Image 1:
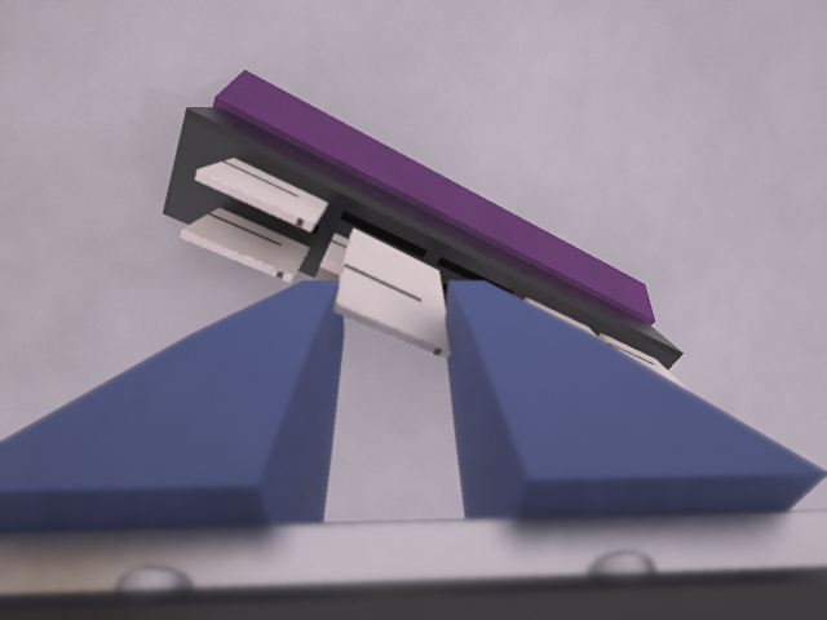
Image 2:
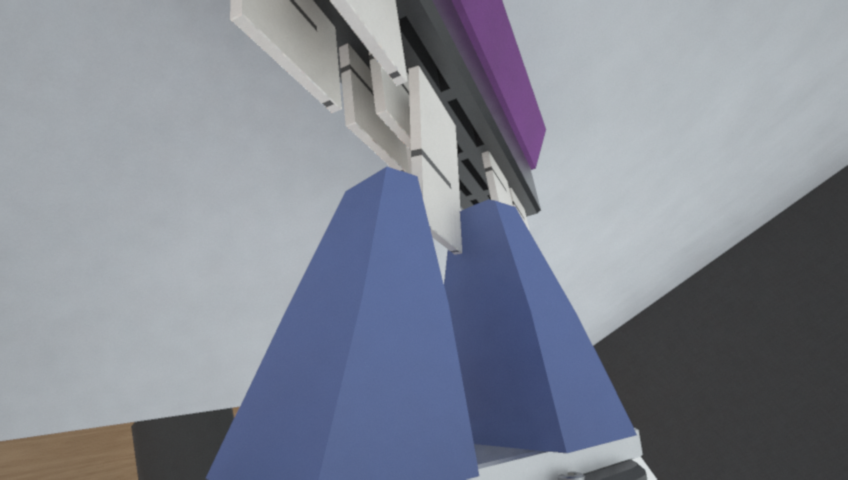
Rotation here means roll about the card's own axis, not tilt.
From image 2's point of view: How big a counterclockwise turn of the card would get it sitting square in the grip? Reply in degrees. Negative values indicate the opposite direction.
28
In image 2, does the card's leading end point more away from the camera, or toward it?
away
